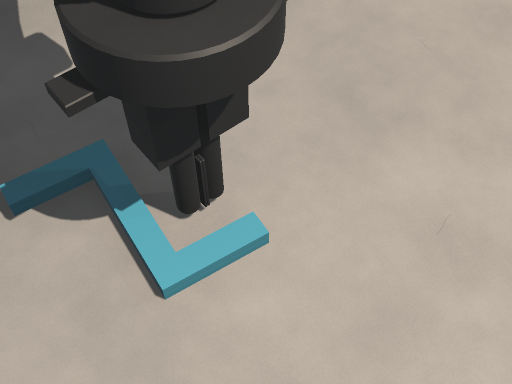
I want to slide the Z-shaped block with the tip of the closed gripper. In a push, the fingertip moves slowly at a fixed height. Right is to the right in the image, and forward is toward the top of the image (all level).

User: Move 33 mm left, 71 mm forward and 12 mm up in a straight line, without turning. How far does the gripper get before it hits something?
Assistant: All the way
